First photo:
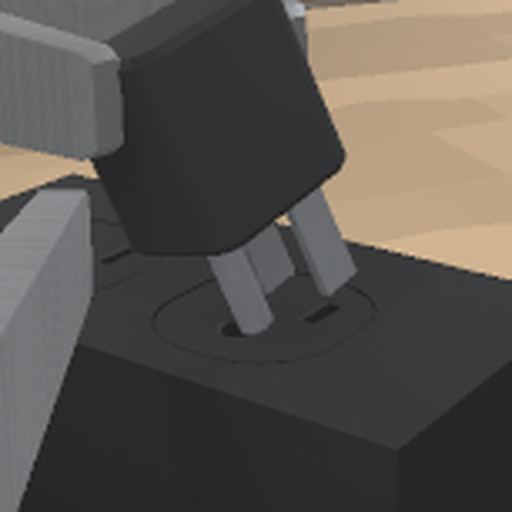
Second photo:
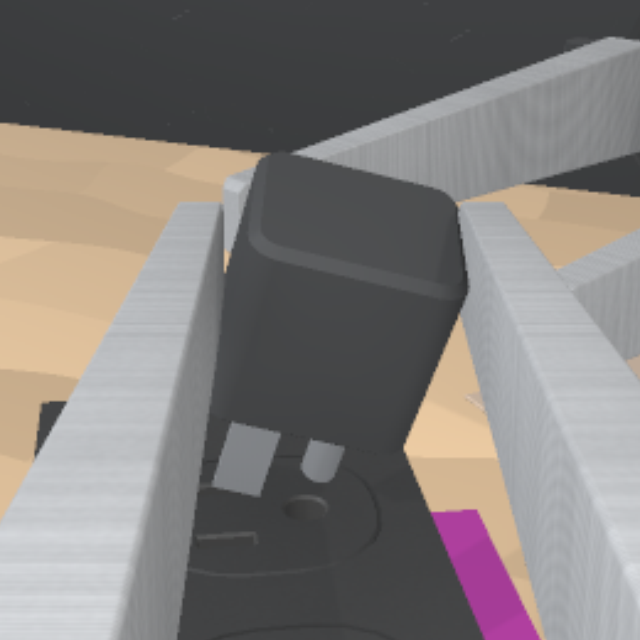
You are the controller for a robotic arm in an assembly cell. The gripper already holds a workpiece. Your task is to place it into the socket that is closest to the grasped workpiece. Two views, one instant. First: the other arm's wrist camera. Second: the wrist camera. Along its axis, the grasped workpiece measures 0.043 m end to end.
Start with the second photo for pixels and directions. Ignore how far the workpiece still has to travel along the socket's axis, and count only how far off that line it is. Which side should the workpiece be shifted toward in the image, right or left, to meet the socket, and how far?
Left, 2.0 mm
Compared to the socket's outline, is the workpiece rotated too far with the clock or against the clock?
with
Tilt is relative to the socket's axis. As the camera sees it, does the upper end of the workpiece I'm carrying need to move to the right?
No
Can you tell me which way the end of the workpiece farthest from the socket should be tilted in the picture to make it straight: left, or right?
Left
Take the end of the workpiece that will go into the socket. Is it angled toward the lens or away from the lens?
Away from the lens
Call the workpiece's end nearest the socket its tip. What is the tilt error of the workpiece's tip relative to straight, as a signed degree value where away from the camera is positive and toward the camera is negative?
+16.8°
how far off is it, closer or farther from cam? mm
farther, 5.9 mm
